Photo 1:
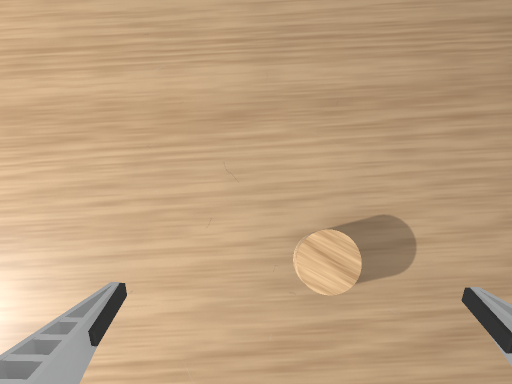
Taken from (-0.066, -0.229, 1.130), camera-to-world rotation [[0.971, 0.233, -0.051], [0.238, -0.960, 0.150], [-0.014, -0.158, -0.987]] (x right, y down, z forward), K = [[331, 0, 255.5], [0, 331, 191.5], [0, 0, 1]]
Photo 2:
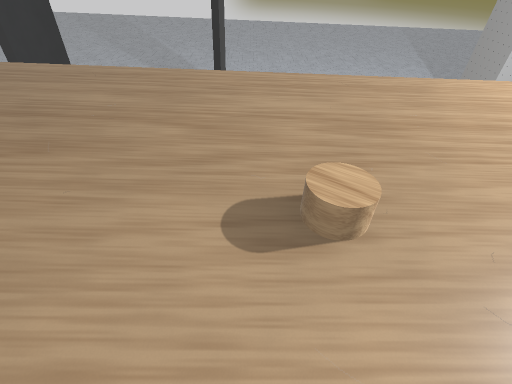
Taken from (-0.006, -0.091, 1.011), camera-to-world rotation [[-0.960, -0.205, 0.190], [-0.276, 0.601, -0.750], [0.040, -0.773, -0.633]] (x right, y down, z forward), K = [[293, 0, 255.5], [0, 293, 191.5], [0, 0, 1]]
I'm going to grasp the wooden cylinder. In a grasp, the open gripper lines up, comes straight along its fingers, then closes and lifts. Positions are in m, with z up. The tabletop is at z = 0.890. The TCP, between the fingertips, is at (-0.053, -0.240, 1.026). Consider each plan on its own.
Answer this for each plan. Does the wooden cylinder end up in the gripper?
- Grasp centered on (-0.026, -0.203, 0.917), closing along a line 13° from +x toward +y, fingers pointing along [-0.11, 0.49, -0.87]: No.
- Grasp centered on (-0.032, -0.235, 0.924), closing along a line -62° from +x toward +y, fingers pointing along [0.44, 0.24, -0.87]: No.
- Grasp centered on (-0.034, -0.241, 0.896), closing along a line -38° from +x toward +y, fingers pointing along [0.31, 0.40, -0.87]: No.
